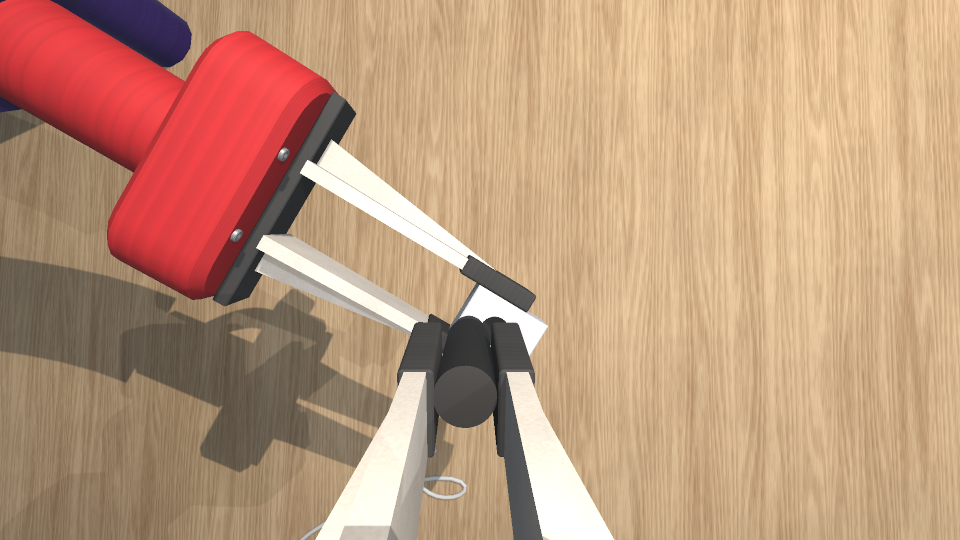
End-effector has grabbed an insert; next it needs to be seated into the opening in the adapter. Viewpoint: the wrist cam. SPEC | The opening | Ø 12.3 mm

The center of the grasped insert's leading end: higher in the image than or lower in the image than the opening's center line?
higher
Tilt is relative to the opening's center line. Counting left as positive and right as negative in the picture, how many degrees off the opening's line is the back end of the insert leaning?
2°
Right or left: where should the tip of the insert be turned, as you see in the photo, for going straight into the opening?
left
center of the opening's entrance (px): (494, 331)
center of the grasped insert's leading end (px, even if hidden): (468, 329)
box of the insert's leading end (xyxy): [457, 318, 480, 340]
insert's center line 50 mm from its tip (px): (466, 372)
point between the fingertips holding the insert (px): (466, 357)
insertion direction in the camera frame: [-0.06, -0.08, 0.99]
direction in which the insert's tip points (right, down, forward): [-0.01, -0.10, 1.00]
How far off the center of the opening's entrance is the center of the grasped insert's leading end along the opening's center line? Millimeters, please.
Hard to tell from nearly end-on: about 9 to 28 mm. A side view would settle it.
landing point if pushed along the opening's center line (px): (467, 323)
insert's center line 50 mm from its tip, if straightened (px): (474, 370)
